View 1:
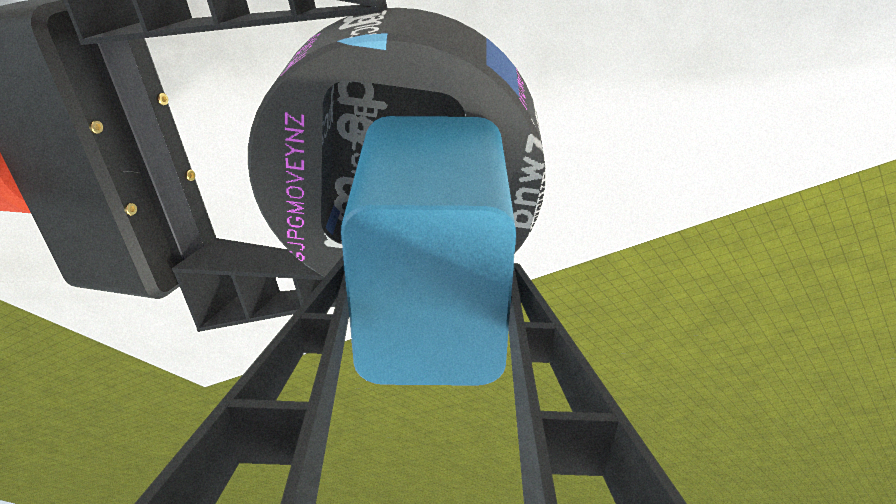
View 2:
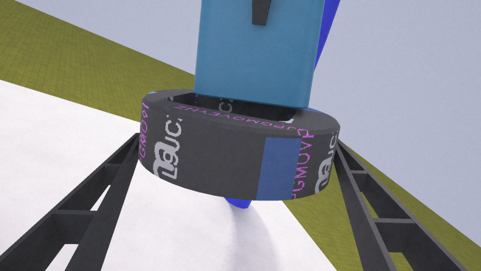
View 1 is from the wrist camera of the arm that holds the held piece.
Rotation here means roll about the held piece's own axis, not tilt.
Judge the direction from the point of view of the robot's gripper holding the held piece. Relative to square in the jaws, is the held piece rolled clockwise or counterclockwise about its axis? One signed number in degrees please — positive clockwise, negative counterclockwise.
-2.4
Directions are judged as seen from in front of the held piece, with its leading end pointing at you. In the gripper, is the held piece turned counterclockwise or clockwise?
clockwise
